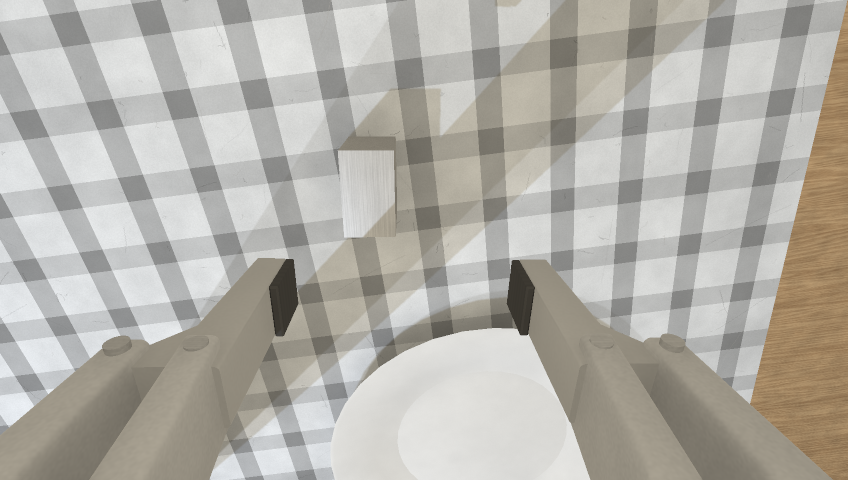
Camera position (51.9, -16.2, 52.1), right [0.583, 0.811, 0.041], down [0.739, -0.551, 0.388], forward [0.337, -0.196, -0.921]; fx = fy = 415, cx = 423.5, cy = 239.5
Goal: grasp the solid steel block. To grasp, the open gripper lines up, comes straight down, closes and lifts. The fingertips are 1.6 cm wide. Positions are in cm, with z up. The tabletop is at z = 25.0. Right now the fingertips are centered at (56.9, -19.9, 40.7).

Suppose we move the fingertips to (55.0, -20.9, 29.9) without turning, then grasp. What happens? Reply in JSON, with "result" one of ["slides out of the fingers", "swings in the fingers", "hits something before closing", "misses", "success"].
{"result": "misses"}
